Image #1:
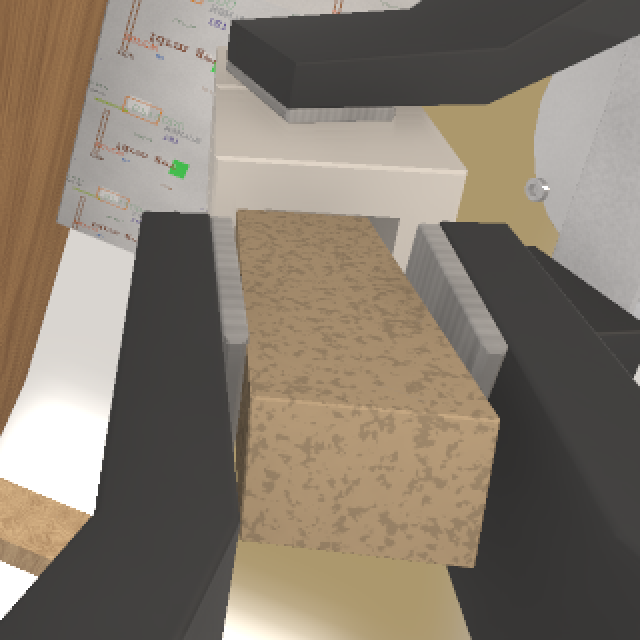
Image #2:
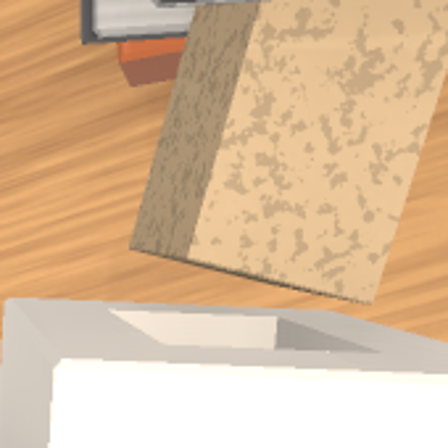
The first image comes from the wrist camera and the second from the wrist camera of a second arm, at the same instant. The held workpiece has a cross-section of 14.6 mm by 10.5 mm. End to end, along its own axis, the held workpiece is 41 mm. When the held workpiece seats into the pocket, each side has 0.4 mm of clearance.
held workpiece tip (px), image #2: [235, 274]
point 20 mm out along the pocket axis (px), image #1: [352, 364]
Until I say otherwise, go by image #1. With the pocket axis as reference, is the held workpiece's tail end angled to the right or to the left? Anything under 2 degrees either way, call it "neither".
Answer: right
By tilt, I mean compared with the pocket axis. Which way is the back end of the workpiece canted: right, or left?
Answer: It's canted right.
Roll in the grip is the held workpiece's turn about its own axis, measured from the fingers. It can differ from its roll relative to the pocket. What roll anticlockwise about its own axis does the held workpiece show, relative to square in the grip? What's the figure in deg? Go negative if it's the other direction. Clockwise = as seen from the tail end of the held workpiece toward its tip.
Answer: 0
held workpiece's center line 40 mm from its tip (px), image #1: [360, 471]
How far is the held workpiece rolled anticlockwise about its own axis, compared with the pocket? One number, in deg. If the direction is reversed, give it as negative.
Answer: 0
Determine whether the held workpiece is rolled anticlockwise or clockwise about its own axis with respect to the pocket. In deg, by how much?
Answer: 0 degrees
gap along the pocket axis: 0.3 cm
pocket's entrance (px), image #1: [325, 254]
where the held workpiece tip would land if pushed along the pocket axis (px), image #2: [231, 321]
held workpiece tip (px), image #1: [297, 255]
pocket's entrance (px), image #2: [228, 328]
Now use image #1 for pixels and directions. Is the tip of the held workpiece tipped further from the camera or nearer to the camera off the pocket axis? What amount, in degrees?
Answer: further, 11 degrees
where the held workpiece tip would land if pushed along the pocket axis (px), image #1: [294, 242]
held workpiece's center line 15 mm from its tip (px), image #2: [308, 27]
